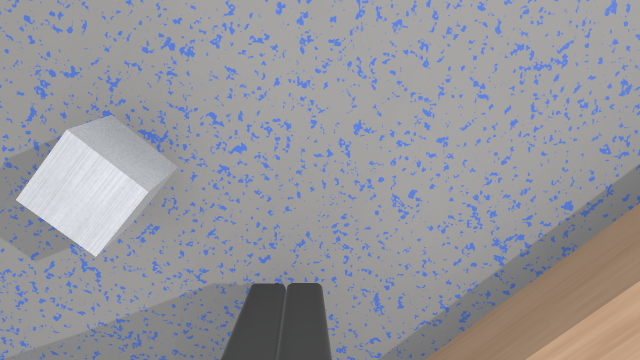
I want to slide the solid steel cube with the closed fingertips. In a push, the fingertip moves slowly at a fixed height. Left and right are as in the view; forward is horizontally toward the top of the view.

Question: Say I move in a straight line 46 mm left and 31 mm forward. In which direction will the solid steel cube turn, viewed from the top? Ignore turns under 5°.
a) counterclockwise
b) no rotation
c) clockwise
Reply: c

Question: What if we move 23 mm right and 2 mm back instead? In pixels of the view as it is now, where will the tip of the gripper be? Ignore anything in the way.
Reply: [371, 326]

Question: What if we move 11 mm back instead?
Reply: [288, 353]

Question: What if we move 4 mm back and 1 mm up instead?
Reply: [287, 333]

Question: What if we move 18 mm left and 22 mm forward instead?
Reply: [215, 245]
